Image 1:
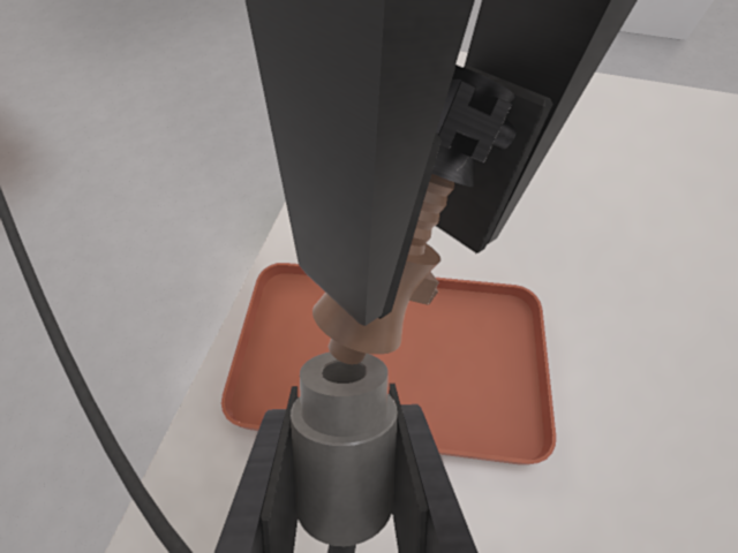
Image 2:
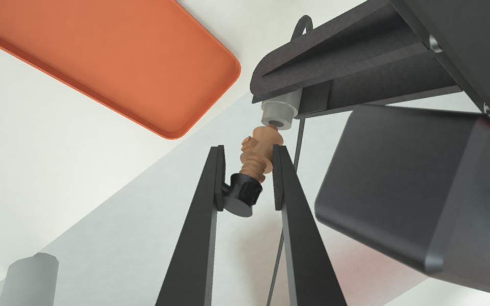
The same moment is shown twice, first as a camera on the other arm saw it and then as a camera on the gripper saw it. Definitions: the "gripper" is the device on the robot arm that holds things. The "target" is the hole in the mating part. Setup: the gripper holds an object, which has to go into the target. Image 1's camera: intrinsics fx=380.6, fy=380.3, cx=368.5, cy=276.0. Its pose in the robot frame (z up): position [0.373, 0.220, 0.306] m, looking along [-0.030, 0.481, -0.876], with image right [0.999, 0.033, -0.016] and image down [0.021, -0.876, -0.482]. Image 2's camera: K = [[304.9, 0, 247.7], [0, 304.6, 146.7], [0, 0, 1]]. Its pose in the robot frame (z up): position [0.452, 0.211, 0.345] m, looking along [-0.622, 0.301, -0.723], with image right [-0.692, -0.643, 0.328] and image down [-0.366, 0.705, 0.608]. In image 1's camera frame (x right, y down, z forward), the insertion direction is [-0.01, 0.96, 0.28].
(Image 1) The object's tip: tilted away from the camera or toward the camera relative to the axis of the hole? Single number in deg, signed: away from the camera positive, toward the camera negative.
9

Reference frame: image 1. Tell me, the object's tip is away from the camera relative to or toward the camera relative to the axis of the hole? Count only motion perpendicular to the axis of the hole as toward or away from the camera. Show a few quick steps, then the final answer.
Image 1: tip at (345, 352), hole at (344, 370)
Image 2: tip at (272, 129), hole at (276, 123)
Let g be the gap along the axis, d the offset away from image 1's camera, and s the offset to the right in image 1
s ≈ 0.3 mm
In image 1 it looks 2.7 mm out along the axis: 0.86 g + 0.5 d = 2.7
In image 2 it looks -1.2 mm across the axis (right is positive): -0.64 d - 0.77 s = -1.2
Solving: g = 2.3 mm, d = 1.5 mm
Final answer: away

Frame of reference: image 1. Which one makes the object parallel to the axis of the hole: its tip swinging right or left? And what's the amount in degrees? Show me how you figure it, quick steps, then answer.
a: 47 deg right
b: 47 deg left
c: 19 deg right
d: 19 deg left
Tip at (345, 352)
30 mm back along its center line: (428, 155)
If it were straight, that would be at (344, 138)
The difference has a component of 80.6 px right
At about 8.09 px/mm, that's 80.6 / 8.09 = 10.0 mm
Its tail end leans asin(10.0 / 30) = 19° that way, so its tip points left
Final answer: c
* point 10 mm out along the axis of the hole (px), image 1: (343, 306)
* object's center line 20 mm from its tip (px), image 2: (254, 165)
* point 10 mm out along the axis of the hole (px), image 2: (271, 146)
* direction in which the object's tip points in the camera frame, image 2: [0.37, -0.73, 0.57]
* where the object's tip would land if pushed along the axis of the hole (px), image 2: (273, 124)
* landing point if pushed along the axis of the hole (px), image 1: (346, 365)

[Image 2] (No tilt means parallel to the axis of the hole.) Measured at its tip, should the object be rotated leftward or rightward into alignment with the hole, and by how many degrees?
Leftward, 10°

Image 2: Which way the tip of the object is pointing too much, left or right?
It points too much to the right.

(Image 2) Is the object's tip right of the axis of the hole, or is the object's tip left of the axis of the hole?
left
